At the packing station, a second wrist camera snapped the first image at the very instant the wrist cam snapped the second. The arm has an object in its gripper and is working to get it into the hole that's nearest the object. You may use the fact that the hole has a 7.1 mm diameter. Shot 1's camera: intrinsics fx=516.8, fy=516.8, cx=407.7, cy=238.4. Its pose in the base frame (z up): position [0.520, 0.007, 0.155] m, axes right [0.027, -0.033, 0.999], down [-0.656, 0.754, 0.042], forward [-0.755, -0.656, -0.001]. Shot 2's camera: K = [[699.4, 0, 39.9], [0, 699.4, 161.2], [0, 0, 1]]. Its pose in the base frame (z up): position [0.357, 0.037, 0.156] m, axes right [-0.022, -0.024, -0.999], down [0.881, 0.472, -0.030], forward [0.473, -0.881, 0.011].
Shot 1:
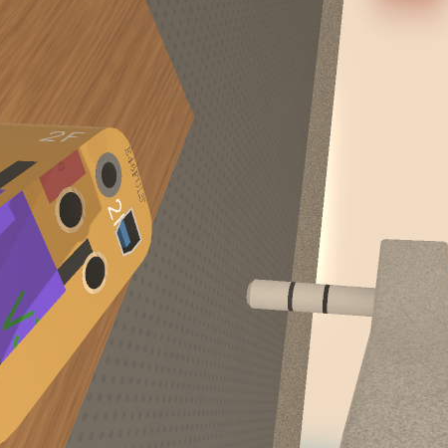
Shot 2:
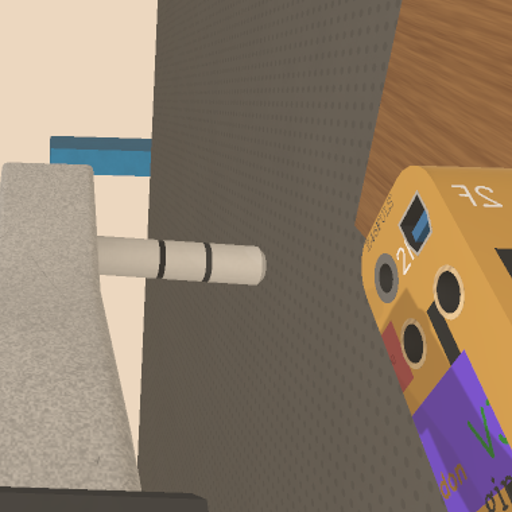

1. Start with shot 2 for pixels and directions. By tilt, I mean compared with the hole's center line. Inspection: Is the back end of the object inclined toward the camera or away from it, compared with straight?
The back end is inclined 2° toward the camera.
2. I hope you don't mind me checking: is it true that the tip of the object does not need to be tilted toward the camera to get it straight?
No
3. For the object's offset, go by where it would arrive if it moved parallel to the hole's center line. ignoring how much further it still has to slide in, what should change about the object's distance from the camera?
make it farther
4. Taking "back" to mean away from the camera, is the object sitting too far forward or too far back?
too far forward
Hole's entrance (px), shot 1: (95, 272)
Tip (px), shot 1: (249, 293)
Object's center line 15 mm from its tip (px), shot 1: (317, 298)
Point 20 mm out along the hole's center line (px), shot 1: (188, 276)
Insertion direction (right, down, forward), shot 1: [-1.00, -0.04, 0.00]
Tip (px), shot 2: (261, 266)
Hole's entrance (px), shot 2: (448, 292)
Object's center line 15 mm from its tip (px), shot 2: (171, 260)
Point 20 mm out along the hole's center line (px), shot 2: (329, 288)
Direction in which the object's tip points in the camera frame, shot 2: [1.00, 0.07, 0.02]
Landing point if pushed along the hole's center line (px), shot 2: (458, 272)
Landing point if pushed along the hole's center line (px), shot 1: (103, 287)
